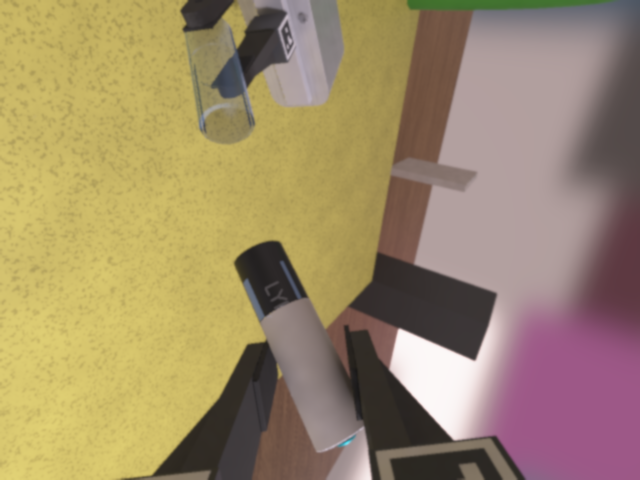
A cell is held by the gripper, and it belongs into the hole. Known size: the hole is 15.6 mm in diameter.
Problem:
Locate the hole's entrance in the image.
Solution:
(227, 126)
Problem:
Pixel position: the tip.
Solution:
(257, 253)
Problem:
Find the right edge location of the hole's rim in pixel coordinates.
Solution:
(251, 122)
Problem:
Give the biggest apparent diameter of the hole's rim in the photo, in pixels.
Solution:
48 px
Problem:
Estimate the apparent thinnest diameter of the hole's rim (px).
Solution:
35 px
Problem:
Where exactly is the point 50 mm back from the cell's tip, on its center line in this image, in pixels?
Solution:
(344, 435)
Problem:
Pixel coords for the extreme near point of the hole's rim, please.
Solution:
(223, 107)
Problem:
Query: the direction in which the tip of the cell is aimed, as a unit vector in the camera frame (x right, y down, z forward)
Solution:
[-0.46, -0.82, 0.34]
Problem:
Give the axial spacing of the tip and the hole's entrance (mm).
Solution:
47.3 mm
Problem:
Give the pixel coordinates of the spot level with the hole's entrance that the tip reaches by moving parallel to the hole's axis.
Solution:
(231, 129)
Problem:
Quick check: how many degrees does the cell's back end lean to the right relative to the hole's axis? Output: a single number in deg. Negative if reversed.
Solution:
12
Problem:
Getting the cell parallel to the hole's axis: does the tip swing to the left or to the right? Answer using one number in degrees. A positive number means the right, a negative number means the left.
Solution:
12
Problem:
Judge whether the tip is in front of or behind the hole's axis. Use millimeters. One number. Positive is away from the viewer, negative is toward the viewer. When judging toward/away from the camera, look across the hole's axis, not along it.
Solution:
1.9
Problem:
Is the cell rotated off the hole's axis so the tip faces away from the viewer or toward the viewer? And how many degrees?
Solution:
toward, 3°
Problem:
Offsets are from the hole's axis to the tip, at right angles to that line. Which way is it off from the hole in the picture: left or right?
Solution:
Right
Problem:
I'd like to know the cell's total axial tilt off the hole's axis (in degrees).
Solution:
13°
